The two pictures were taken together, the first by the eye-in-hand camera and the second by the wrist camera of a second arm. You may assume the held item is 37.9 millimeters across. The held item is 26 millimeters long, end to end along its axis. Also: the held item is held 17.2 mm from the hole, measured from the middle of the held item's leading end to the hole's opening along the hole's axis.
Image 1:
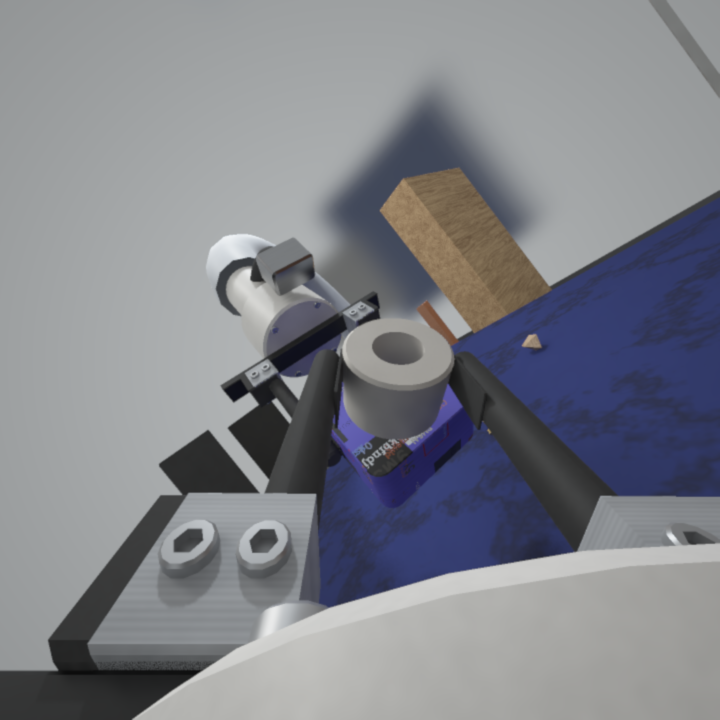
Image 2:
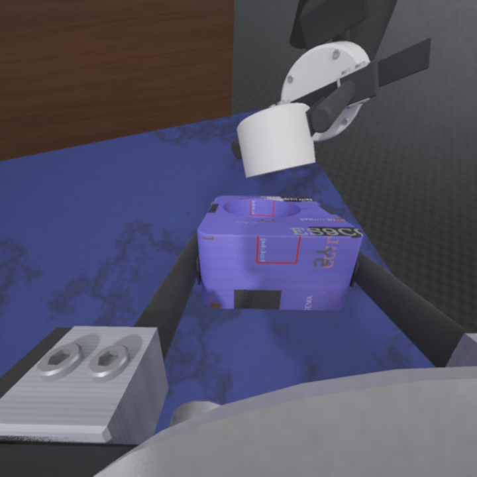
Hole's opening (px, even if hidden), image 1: (393, 392)

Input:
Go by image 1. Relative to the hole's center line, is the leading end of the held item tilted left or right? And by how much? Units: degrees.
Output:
15° left

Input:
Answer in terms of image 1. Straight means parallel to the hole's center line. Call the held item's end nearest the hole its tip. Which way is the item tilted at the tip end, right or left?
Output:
Left
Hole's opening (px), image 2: (261, 206)
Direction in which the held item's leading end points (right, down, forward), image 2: [0.21, 0.94, 0.27]
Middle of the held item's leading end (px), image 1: (391, 398)

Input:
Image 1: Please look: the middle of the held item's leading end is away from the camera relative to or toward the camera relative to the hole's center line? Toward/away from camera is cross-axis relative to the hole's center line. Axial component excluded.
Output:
Toward

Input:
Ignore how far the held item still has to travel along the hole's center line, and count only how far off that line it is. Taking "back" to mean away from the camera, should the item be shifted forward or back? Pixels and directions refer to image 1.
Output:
back
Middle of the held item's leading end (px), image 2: (279, 170)
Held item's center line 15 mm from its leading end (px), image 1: (394, 371)
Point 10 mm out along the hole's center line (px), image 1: (389, 378)
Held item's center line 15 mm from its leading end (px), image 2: (275, 141)
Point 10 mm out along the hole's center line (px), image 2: (262, 187)
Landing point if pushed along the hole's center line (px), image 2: (276, 200)
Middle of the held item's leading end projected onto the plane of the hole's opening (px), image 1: (397, 423)
